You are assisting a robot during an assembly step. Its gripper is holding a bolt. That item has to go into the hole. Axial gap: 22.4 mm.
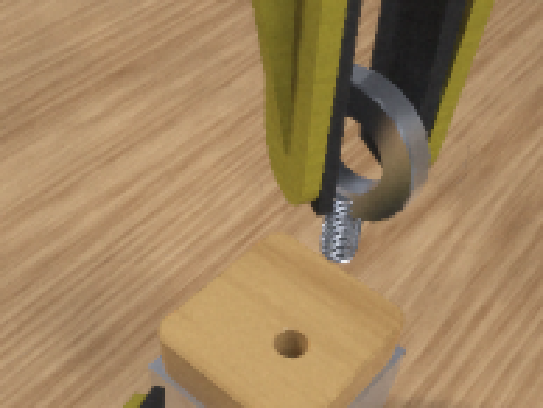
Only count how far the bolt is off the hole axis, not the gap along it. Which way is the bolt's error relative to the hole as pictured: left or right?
Right
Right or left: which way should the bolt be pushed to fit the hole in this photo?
It should be pushed to the left.
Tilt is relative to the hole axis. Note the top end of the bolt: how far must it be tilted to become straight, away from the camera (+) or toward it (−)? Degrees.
2.2°
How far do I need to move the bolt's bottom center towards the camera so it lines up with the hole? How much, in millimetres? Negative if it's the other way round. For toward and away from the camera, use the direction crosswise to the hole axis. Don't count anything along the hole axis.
3.7
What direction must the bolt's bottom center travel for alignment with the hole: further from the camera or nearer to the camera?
nearer
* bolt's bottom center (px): (338, 249)
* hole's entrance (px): (291, 342)
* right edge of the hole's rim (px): (308, 345)
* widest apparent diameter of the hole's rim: 34 px
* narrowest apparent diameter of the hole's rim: 28 px
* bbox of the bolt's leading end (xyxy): [319, 235, 356, 263]
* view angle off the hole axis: 34.7°
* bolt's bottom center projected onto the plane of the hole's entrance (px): (321, 331)
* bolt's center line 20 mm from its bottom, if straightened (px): (358, 145)
